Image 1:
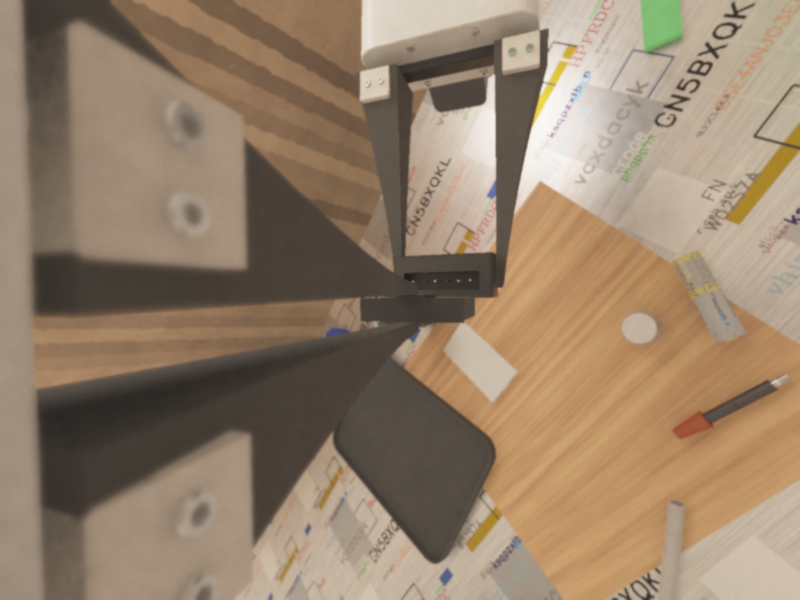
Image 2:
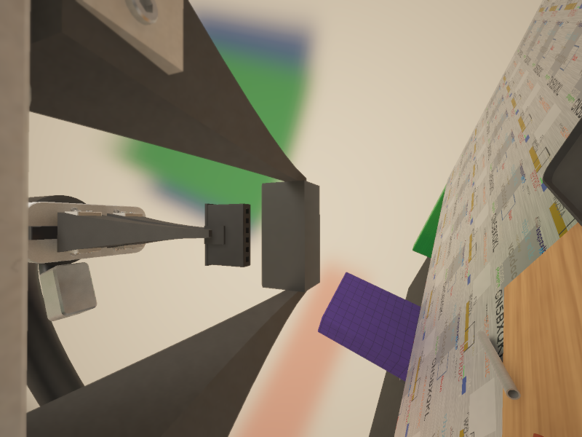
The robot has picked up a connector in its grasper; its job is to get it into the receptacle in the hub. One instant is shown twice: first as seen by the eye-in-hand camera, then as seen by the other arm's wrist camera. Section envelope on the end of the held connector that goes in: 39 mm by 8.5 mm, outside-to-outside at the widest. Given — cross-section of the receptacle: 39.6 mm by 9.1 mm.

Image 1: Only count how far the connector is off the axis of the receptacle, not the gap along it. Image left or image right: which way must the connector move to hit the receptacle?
Image left
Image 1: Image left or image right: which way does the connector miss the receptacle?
Image right
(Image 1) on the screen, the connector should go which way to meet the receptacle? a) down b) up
b
